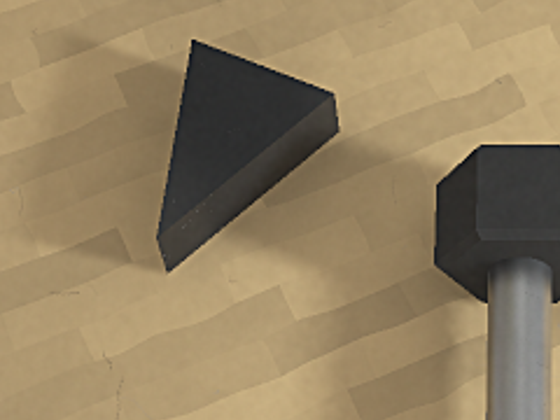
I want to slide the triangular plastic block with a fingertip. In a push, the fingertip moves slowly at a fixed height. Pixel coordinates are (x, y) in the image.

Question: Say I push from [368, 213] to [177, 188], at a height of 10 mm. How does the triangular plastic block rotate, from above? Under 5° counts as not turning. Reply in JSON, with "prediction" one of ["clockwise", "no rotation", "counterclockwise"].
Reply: {"prediction": "clockwise"}
